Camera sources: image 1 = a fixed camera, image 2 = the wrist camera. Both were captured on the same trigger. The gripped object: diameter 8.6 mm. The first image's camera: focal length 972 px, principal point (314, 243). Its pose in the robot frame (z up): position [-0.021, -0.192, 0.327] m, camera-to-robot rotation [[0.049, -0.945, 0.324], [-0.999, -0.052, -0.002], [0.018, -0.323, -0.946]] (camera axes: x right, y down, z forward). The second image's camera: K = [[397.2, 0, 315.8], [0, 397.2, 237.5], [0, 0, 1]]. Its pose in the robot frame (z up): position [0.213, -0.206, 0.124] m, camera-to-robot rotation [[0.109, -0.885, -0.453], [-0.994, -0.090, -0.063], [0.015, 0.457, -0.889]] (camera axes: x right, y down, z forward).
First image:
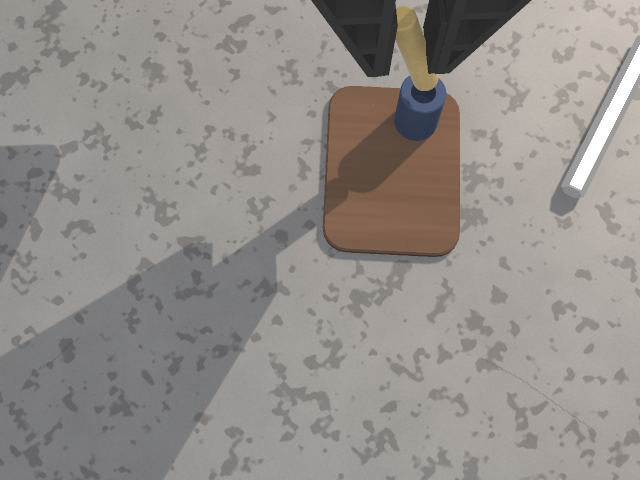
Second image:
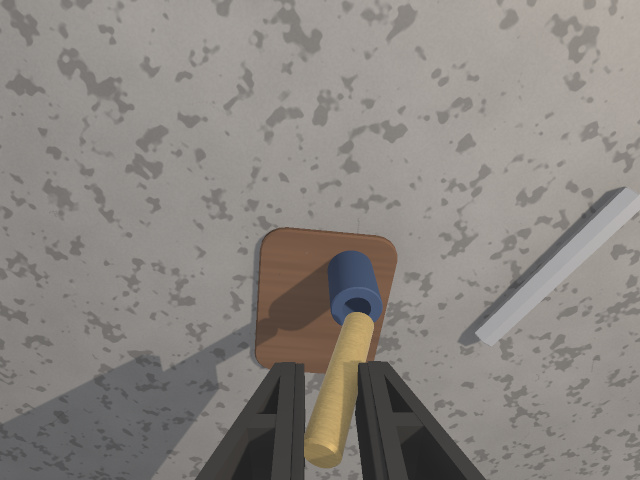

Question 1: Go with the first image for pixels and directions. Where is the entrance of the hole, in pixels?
(423, 91)

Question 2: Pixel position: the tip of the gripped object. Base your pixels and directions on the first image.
(426, 80)

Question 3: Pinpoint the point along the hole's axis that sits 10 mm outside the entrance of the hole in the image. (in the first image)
(427, 78)

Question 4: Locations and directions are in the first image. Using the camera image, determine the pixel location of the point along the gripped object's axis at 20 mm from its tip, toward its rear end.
(415, 52)

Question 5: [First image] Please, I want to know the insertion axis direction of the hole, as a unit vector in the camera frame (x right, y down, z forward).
[-0.02, 0.32, 0.95]

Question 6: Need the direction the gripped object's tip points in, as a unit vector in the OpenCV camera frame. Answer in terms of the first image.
[0.27, 0.29, 0.92]

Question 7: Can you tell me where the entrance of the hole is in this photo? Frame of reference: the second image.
(356, 309)

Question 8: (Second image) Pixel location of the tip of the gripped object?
(359, 322)

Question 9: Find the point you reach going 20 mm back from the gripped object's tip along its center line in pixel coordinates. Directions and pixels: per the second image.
(344, 373)

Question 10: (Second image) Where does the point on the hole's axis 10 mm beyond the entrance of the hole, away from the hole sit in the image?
(360, 331)

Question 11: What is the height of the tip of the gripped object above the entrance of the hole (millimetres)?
7

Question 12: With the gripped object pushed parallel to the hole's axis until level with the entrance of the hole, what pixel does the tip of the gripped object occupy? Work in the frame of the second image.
(357, 307)

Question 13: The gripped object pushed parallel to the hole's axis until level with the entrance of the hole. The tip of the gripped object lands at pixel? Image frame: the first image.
(423, 90)

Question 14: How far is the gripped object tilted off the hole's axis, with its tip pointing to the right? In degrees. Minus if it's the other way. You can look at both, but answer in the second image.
17

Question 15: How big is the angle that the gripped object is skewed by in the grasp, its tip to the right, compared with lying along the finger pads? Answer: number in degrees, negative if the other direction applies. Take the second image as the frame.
17

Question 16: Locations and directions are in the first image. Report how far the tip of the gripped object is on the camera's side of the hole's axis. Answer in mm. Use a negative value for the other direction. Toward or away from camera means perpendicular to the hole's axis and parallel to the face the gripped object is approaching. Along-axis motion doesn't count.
-1

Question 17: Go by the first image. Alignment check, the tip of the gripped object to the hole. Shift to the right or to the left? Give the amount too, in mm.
0 mm

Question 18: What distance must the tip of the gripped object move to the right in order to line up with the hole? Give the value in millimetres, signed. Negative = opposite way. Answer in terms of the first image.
0
